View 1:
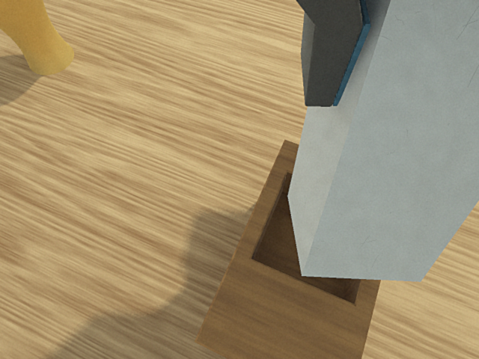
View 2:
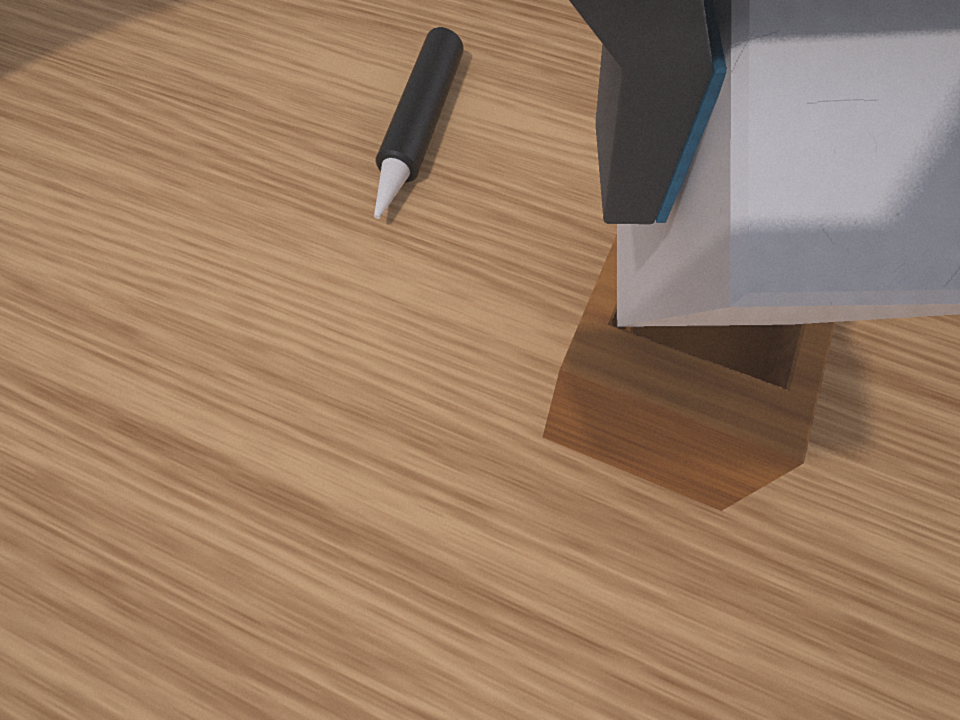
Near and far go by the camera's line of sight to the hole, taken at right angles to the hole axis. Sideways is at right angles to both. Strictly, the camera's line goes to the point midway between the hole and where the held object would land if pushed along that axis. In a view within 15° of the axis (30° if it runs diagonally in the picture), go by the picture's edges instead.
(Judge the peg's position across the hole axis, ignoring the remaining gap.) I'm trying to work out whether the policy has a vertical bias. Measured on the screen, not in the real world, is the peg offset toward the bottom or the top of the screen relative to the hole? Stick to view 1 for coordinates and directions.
Bottom
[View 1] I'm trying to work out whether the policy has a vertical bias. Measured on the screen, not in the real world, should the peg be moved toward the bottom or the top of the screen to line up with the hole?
Top
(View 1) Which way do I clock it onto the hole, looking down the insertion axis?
Clockwise
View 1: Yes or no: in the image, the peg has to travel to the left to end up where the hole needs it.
Yes
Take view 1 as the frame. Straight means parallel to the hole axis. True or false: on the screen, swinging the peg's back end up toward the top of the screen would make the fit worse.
True
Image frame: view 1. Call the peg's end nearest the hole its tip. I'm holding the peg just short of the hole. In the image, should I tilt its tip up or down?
Up
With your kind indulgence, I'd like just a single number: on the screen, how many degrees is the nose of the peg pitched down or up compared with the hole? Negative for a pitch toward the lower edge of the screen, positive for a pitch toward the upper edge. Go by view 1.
-27°
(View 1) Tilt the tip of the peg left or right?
Right
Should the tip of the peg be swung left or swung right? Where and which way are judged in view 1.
It should be swung right.
